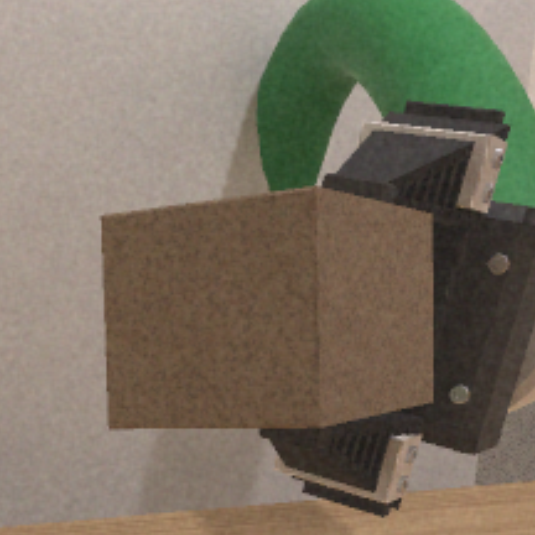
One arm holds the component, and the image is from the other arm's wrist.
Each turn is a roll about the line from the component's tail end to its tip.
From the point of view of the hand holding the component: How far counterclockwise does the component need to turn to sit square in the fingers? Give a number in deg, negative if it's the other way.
15.8

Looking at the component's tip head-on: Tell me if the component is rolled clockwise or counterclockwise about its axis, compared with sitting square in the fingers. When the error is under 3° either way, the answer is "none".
counterclockwise

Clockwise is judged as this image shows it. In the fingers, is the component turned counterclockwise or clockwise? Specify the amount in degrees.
counterclockwise, 15.8°
